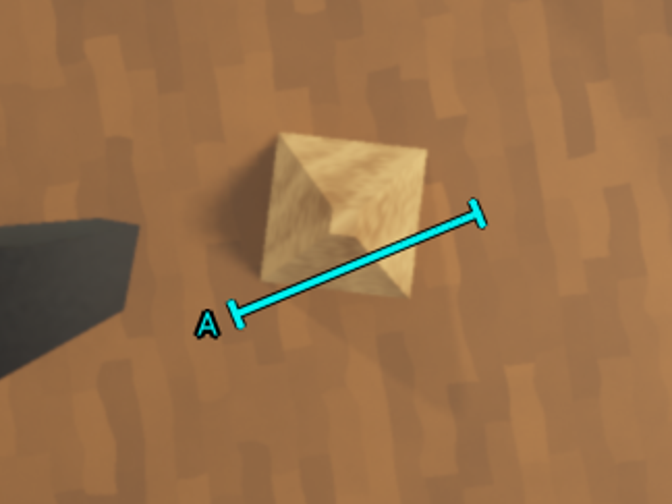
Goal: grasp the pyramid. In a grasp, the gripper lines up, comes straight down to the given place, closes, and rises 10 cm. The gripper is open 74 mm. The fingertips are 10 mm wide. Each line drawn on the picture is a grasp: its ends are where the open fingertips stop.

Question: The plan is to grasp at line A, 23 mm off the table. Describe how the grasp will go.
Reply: It slips out of the fingers as they lift.
